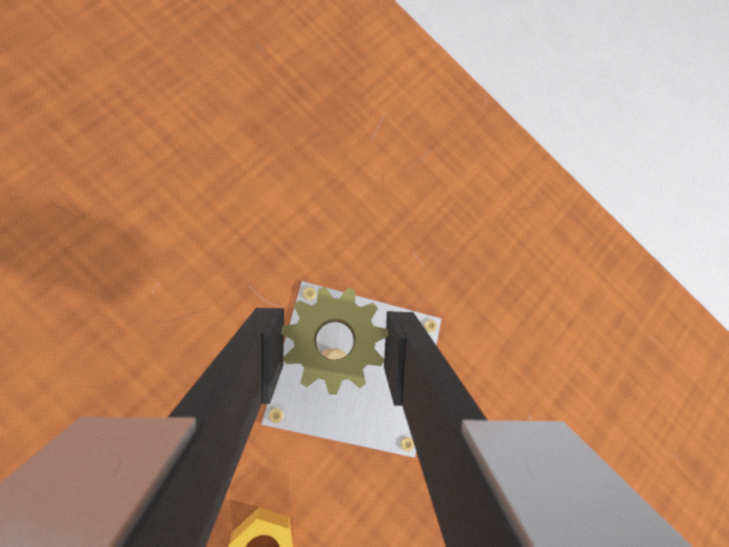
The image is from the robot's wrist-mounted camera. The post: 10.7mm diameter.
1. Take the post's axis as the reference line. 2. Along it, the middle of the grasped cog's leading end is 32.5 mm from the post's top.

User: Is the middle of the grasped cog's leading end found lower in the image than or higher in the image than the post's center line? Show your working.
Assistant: Leading end at (334, 340), post at (336, 360)
Gap along the axis ≈ 32.5 mm
Pushed straight on, it lands at (326, 342)
Its miss has a component of 17.9 px up in the image
Scale that way ≈ 2.24 px/mm
Offset = 17.9 / 2.24 = 8.0 mm
Answer: Higher
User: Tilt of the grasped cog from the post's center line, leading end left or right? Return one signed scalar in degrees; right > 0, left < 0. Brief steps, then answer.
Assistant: Leading end at (334, 340)
10 mm back along its center line: (334, 339)
If it were straight, that would be at (338, 340)
The difference has a component of 3.4 px left
At about 2.83 px/mm, that's 3.4 / 2.83 = 1.2 mm
Its rear end leans asin(1.2 / 10) = 7° that way, so its leading end points right
Answer: 7
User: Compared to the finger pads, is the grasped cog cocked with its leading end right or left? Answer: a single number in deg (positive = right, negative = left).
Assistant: 0
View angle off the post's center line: 7 degrees
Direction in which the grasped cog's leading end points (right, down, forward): [-0.07, 0.20, 0.98]
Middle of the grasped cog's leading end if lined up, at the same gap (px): (346, 362)
